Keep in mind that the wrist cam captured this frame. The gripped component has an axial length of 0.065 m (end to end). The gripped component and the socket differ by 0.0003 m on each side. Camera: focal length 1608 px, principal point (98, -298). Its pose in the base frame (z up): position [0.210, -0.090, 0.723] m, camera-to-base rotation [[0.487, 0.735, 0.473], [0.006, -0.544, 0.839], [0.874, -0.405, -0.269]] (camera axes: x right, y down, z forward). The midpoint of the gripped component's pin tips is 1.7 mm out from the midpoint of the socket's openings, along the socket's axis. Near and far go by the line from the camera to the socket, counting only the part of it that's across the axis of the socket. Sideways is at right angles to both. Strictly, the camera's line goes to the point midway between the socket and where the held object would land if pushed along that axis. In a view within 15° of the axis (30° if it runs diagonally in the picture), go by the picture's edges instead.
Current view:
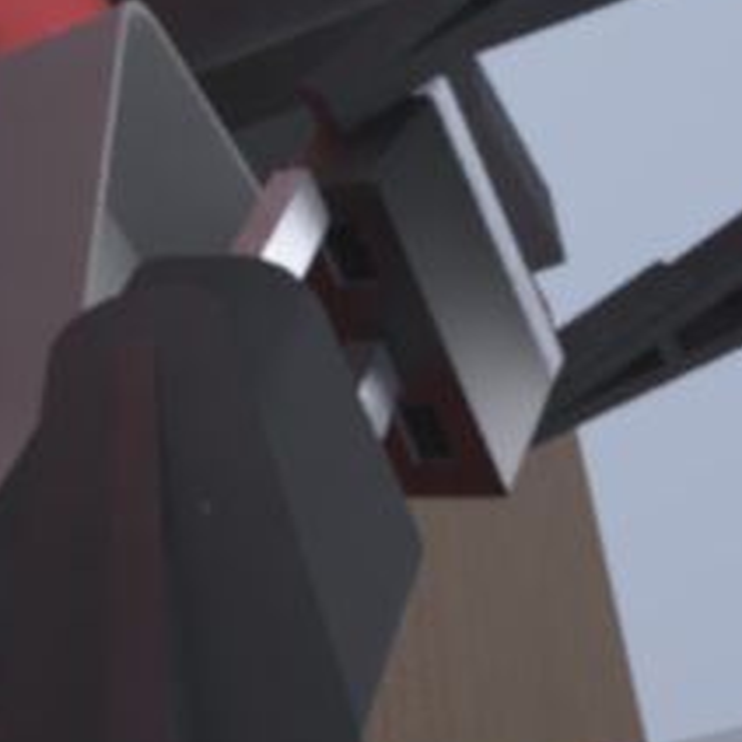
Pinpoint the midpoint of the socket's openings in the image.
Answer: (385, 344)

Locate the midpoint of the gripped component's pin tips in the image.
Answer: (340, 277)

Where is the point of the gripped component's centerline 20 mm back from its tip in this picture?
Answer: (274, 418)

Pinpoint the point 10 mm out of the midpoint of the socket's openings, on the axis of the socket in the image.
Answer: (352, 405)

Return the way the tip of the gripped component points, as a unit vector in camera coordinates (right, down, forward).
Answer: [0.44, -0.39, 0.81]

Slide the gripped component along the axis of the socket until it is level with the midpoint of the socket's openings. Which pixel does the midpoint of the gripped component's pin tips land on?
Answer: (345, 268)

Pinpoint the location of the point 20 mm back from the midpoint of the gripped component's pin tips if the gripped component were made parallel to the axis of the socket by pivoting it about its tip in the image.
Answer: (265, 399)

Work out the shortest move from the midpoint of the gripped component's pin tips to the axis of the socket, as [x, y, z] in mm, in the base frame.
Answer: [8.4, -4.2, 0.3]

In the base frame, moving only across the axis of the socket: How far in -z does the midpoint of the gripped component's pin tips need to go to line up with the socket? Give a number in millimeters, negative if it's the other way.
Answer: -0.3

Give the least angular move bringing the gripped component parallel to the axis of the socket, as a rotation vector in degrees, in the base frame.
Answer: [1, 2, -6]

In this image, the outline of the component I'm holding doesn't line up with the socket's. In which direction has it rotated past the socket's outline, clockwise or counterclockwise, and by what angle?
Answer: Clockwise, 5°.

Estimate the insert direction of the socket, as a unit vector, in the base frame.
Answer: [0.41, 0.85, 0.32]

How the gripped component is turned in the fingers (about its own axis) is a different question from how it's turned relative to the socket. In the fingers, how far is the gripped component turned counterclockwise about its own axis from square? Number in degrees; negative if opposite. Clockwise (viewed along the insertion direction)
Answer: 6

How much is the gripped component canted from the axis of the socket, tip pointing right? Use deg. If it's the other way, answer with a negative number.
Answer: -5

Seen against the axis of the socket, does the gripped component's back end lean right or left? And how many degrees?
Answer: right, 5°

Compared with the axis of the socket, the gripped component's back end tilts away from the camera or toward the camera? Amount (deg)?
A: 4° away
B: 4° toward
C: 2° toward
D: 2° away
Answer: A

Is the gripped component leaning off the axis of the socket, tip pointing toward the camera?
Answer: yes

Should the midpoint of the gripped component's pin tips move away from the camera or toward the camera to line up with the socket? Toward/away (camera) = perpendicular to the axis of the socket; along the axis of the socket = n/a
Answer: away
